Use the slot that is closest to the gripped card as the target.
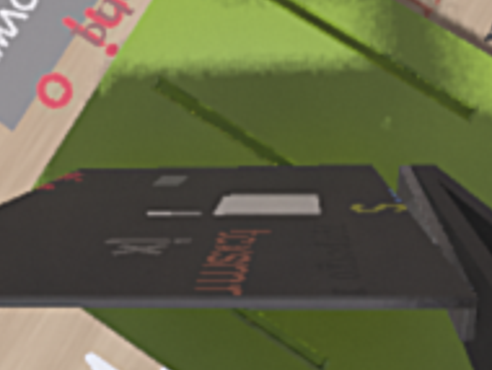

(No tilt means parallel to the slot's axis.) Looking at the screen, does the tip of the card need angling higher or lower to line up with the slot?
Lower
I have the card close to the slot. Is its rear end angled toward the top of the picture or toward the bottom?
Bottom
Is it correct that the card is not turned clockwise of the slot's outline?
Yes
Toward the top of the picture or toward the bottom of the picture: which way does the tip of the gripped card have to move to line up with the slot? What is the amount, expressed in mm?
up, 2 mm
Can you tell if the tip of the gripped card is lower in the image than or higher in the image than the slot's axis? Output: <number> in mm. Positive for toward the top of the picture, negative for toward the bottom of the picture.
-2
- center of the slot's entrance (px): (274, 158)
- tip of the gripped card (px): (223, 168)
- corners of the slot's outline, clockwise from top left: (161, 79), (399, 232), (394, 241), (155, 88)
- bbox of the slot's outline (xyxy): [155, 79, 399, 241]
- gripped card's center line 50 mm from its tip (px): (184, 218)
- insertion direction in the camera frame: [0.09, 0.16, 0.98]
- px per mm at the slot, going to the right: 5.1
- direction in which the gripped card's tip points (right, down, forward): [0.10, 0.10, 0.99]
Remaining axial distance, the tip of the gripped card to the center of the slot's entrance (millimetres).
Can't tell exactly when looking along the axis: probably 1 to 18 mm. A look from the side would settle it.
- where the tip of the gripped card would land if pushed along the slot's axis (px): (226, 166)
